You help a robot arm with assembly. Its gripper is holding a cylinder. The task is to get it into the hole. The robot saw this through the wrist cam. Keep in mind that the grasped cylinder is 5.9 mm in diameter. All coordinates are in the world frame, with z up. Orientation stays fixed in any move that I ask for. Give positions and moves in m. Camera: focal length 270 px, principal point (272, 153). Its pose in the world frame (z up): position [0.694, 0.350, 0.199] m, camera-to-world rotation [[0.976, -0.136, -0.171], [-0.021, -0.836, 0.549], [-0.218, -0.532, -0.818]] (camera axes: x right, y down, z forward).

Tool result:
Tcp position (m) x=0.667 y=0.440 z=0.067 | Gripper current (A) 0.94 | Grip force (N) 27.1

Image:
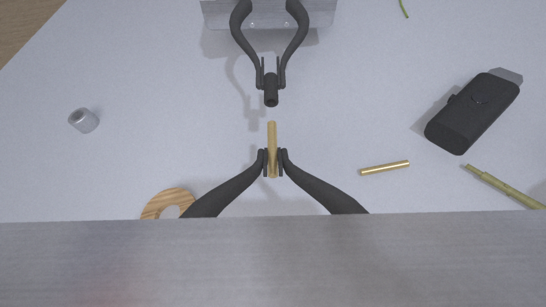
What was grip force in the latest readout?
27.1 N
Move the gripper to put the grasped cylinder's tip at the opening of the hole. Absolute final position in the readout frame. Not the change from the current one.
x=0.667 y=0.457 z=0.067
